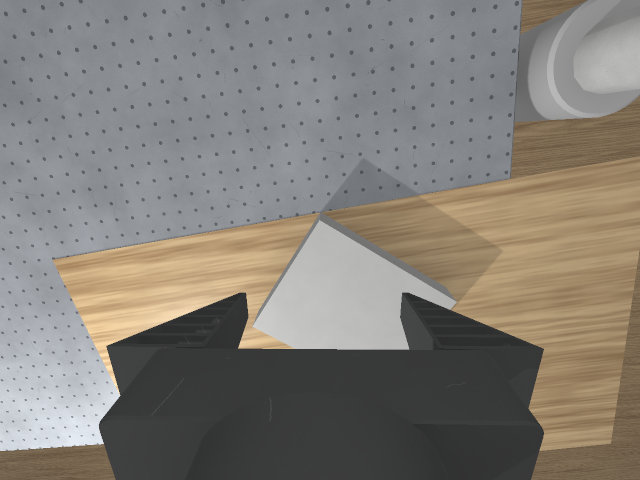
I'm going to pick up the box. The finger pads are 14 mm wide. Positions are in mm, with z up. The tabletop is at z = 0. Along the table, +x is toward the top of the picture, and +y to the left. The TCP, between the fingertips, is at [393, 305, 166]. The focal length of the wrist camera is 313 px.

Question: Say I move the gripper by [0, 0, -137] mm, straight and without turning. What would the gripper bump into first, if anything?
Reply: Nothing

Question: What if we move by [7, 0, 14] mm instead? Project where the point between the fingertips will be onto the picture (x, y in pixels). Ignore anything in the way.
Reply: [323, 306]

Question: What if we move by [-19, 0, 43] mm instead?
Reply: [321, 403]
